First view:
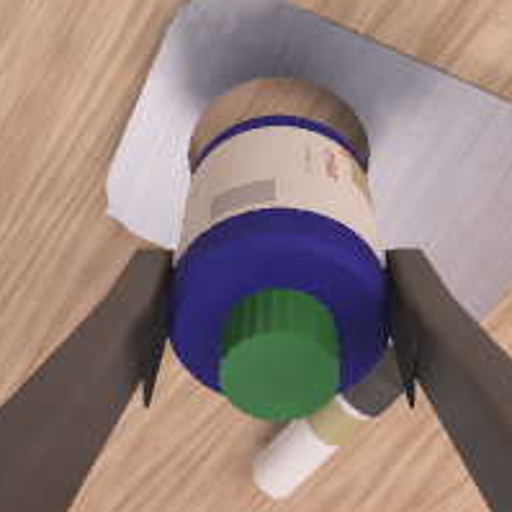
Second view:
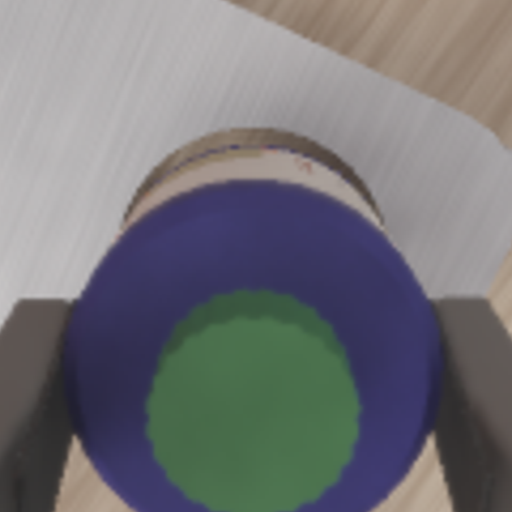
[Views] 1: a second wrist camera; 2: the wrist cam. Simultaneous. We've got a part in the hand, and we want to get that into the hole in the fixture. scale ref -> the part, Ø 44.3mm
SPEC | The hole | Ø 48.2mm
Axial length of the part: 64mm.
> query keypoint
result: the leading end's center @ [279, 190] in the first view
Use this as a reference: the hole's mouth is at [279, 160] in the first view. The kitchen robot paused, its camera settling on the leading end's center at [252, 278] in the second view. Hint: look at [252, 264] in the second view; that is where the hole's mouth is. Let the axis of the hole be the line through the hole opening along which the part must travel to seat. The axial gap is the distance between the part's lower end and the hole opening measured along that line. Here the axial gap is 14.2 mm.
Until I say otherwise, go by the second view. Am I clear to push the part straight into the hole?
Yes. It's lined up and straight, so guide it straight in.
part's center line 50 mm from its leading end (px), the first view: [279, 325]
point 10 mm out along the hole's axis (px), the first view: [279, 179]
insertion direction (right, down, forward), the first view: [0.00, -0.49, 0.87]
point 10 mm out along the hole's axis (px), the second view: [252, 276]
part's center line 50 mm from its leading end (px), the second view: [253, 376]
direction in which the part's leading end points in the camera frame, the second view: [0.00, -0.22, 0.98]
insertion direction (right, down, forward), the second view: [0.00, -0.22, 0.98]
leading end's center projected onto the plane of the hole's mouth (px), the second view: [252, 260]
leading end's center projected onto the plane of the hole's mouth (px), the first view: [279, 162]
